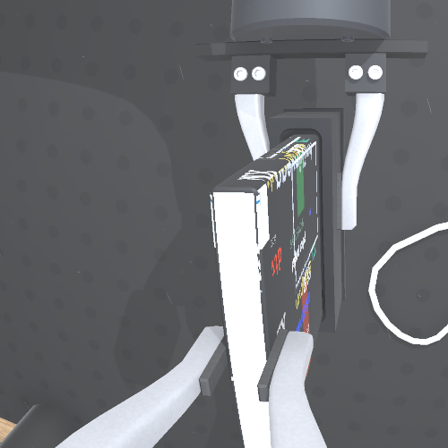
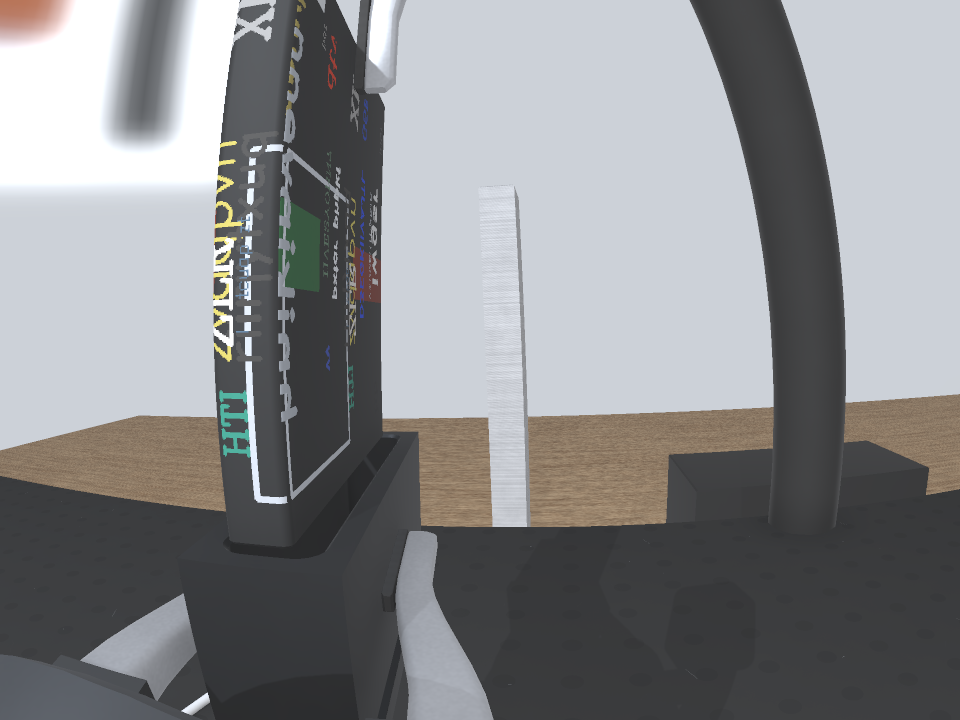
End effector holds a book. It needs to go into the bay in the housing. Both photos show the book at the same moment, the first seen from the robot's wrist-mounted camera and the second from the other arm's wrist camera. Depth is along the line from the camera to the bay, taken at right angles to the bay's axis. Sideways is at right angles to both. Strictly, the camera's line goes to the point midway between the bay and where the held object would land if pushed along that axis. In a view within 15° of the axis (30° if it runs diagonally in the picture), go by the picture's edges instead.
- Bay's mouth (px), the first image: [302, 232]
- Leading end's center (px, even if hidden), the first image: [307, 230]
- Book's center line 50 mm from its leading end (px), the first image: [282, 280]
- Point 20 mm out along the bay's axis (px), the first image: [294, 249]
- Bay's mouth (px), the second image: [337, 475]
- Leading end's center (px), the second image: [327, 474]
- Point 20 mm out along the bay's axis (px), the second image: [333, 381]
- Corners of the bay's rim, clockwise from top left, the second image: [219, 549], [347, 434], [400, 435], [316, 558]
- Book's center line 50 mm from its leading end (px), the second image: [323, 233]
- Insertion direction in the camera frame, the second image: [0.00, 1.00, 0.08]
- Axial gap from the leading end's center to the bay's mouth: 0 mm
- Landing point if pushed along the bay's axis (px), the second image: [328, 475]
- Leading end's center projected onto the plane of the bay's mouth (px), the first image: [307, 230]
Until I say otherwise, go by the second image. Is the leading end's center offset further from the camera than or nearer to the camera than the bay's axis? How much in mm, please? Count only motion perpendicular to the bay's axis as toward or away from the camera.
0 mm
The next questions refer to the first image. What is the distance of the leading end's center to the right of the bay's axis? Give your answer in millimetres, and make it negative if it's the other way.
1
